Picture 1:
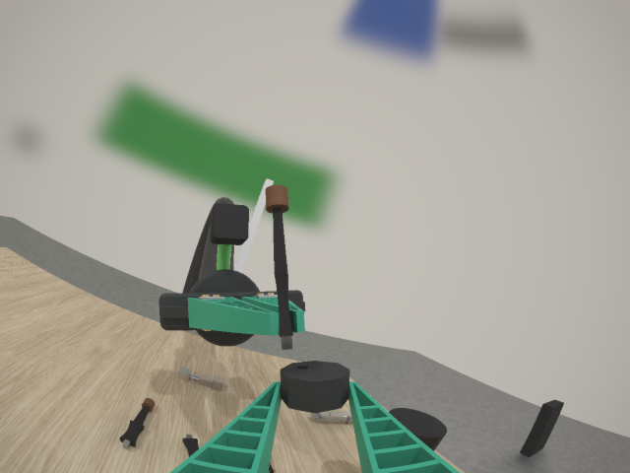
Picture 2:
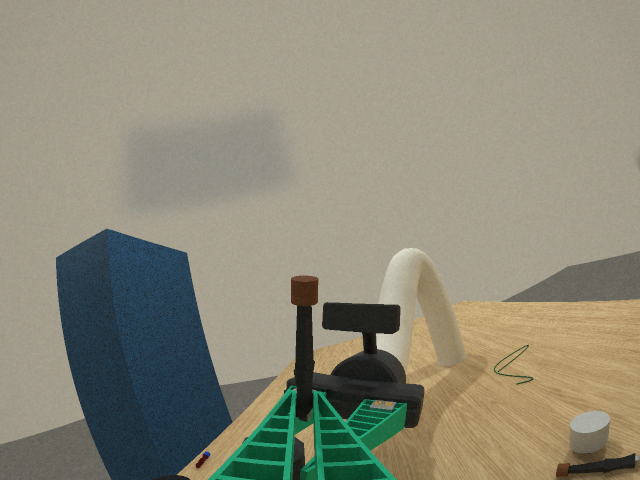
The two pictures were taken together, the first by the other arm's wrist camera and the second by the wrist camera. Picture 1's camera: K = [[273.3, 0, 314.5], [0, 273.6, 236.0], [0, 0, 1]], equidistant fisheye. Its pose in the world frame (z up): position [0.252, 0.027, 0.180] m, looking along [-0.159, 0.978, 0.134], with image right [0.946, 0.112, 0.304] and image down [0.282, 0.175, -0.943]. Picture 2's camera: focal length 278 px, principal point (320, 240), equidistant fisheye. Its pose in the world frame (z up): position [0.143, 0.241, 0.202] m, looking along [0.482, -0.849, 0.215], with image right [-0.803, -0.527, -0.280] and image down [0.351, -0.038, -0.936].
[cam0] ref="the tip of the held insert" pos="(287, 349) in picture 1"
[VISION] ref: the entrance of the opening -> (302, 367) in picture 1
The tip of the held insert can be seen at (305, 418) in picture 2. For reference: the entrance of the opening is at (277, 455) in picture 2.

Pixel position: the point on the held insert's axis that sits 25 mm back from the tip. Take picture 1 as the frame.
(282, 291)

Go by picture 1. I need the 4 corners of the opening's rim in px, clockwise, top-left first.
(297, 366), (308, 366), (307, 369), (297, 368)

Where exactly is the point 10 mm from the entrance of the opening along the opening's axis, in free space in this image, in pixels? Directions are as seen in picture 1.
(302, 348)

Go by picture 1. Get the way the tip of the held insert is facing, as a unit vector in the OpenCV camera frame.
[0.10, 0.95, -0.29]

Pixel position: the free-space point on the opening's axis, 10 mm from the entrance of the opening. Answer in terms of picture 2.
(276, 440)

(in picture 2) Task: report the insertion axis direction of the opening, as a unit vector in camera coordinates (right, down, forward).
[0.02, 1.00, -0.06]

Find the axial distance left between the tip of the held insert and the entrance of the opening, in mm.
14.1

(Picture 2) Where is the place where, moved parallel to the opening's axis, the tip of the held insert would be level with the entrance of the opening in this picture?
(306, 439)

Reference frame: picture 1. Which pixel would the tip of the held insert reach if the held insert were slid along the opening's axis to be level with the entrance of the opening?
(288, 379)

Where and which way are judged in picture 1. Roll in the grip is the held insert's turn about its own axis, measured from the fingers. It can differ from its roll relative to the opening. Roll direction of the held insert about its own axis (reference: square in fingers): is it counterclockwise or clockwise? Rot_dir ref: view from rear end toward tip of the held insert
clockwise

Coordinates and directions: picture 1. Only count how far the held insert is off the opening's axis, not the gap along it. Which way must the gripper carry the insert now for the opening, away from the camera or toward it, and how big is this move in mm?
Away from the camera, 18.3 mm.

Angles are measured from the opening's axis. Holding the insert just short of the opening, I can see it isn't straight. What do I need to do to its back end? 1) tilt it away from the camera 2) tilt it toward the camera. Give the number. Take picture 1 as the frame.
2

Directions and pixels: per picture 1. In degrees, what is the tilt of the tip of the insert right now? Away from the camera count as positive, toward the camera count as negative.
-7°

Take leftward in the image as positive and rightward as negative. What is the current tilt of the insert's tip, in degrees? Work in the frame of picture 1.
-5°

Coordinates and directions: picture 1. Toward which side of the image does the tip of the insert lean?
Right

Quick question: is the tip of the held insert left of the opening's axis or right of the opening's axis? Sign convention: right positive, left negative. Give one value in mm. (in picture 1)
-6.8

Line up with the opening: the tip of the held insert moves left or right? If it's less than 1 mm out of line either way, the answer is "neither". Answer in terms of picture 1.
right

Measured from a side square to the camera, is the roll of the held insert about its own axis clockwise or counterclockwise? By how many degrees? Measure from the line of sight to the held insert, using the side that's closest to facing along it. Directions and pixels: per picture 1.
Hard to tell from this view: somewhere between 22° clockwise and 20° counterclockwise. I'd look again from closer, or from another side.

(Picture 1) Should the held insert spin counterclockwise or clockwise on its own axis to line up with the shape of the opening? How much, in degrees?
Unclear from this view: somewhere between 27° clockwise and 6° counterclockwise. A closer look or another angle would help.
